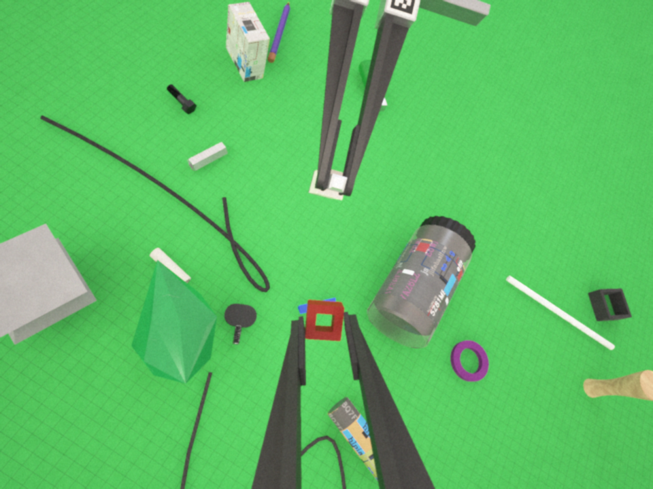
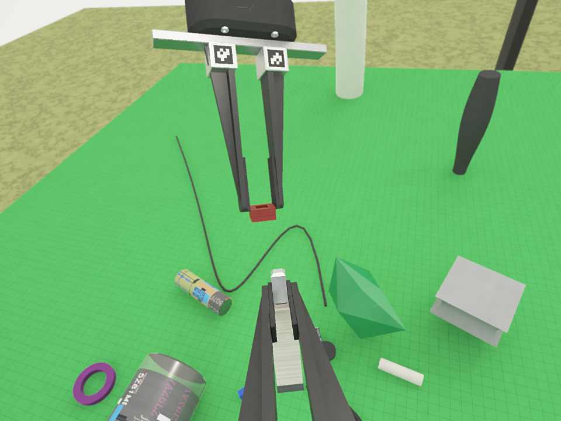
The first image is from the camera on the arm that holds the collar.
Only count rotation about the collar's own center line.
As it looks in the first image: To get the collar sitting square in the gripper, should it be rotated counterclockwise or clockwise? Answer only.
Counterclockwise

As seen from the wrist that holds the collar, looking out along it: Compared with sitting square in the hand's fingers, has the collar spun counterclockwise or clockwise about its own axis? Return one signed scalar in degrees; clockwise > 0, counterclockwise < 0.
+11

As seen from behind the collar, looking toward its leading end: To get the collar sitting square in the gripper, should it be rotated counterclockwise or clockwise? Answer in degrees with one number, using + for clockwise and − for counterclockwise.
-11

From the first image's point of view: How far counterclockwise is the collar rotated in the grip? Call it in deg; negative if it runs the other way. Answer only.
-11
